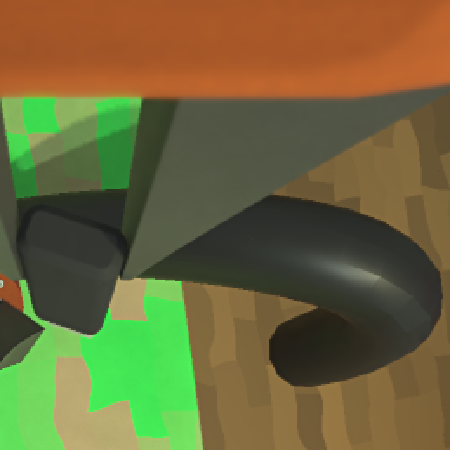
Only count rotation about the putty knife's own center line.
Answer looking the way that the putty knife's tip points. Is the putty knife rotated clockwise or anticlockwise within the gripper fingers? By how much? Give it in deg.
clockwise, 19°
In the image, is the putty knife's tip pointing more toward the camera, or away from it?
away
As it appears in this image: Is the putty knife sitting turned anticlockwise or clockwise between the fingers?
clockwise
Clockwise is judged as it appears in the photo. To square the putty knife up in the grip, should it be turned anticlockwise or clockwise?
anticlockwise
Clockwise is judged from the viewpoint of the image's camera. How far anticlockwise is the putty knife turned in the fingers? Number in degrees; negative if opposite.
-19
